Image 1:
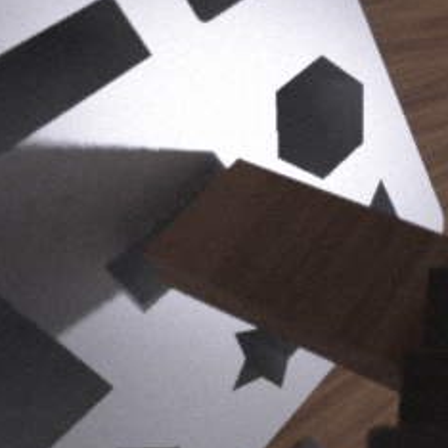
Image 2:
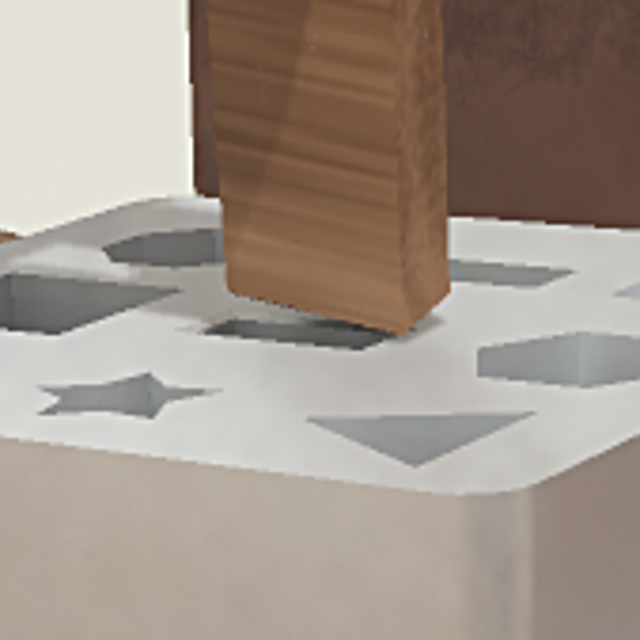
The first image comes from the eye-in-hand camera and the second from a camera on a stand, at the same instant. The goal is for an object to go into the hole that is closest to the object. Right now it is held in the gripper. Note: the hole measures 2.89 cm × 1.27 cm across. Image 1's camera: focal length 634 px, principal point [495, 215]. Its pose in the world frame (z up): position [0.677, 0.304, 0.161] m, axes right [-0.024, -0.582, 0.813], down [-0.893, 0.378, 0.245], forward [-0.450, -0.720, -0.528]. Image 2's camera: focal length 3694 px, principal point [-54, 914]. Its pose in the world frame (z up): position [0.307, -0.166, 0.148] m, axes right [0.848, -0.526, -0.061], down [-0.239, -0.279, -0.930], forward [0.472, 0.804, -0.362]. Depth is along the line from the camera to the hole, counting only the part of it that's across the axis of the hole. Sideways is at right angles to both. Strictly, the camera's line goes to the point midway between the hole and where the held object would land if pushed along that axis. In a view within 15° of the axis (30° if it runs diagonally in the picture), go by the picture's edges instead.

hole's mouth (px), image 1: [181, 241]
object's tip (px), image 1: [201, 219]
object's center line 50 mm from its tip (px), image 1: [403, 303]
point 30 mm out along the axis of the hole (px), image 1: [266, 282]
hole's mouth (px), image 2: [294, 329]
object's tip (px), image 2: [337, 296]
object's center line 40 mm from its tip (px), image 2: [324, 27]
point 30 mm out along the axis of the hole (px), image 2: [288, 111]
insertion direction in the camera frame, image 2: [0.06, 0.93, 0.36]
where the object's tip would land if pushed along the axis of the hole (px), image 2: [338, 327]
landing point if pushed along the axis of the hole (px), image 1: [190, 214]
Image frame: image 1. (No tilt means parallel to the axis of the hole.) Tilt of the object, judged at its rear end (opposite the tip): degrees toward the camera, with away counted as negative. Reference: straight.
-17°
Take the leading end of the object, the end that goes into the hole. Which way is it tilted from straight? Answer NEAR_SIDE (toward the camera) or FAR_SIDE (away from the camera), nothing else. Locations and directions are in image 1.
NEAR_SIDE
